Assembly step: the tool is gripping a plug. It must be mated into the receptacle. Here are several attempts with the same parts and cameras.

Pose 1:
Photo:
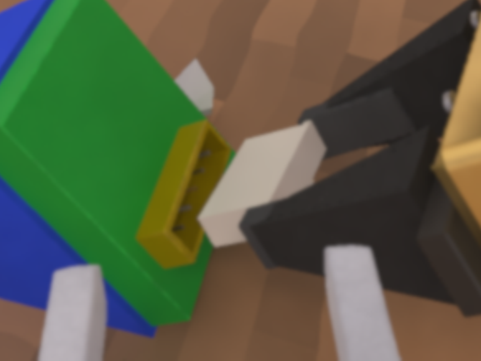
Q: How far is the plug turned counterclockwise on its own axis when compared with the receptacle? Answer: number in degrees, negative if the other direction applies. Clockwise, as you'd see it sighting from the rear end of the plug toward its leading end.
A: -13.2
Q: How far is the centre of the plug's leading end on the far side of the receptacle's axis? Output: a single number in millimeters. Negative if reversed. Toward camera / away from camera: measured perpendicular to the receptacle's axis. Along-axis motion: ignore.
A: +5.3
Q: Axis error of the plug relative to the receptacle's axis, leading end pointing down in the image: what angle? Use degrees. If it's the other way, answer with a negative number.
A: -1.1

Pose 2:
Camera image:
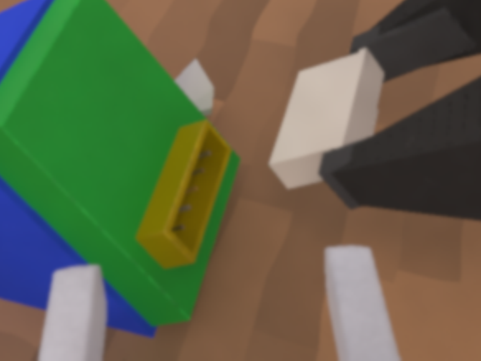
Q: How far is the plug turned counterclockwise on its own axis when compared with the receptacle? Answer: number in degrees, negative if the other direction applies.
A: -1.9
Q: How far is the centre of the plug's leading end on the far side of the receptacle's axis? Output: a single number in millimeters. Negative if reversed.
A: +11.5
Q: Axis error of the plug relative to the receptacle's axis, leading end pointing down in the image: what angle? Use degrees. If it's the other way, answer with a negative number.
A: -0.5

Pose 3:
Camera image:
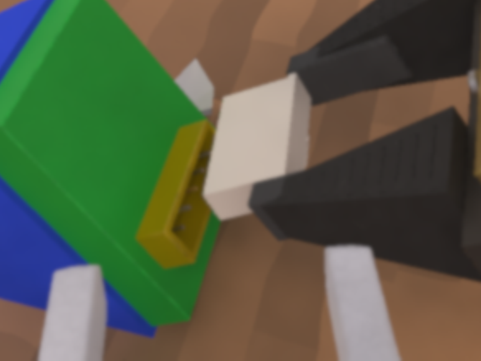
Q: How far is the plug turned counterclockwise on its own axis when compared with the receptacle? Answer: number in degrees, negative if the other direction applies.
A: 0.0
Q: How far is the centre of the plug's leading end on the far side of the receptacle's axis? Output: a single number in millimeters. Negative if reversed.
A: -5.1

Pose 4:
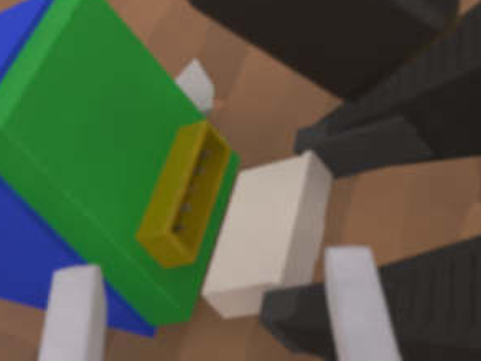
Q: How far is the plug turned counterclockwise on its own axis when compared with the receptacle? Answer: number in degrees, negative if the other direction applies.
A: 0.0
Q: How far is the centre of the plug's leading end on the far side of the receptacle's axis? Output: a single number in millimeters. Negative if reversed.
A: -15.4
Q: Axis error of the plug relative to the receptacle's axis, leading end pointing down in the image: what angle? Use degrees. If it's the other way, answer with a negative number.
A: 0.0

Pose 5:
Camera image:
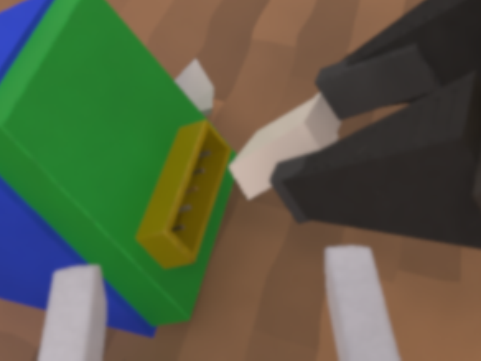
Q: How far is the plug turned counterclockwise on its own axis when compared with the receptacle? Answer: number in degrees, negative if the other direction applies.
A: -26.8
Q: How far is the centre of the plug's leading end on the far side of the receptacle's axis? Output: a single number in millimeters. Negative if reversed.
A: -0.3
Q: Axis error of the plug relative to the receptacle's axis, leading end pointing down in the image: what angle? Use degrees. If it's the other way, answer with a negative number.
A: +13.9

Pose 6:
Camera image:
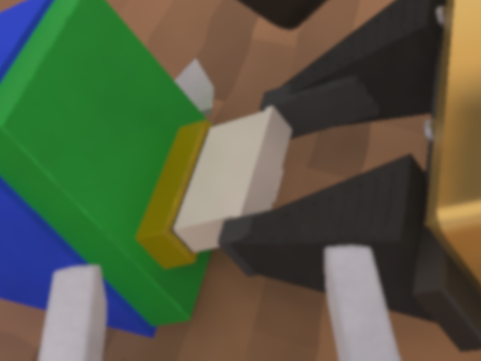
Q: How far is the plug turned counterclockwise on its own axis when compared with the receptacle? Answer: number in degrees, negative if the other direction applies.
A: 0.0
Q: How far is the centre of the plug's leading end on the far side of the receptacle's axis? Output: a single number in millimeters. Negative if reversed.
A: 0.0
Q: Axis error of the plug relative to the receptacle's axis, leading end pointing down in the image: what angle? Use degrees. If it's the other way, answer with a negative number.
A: 0.0

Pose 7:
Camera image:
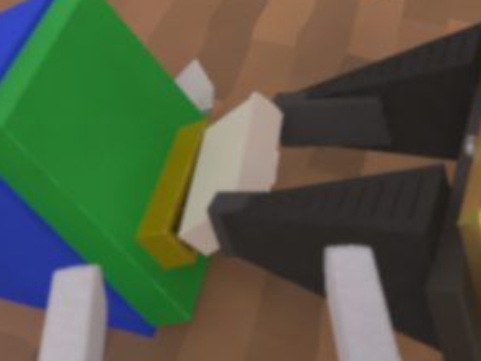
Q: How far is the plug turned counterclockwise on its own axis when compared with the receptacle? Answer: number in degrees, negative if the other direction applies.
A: +3.5
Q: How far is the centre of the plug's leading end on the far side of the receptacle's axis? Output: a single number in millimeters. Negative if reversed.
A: -3.8
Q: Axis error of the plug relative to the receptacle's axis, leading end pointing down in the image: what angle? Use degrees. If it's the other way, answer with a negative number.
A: +12.9

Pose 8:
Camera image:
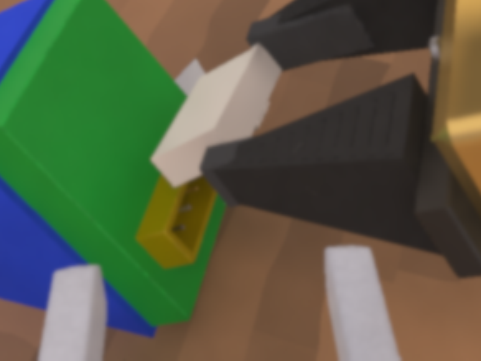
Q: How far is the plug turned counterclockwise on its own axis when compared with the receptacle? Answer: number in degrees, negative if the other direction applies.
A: -8.9
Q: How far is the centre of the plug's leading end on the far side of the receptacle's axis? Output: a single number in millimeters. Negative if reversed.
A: -10.8
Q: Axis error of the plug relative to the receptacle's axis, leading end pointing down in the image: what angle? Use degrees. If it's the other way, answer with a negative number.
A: +7.5
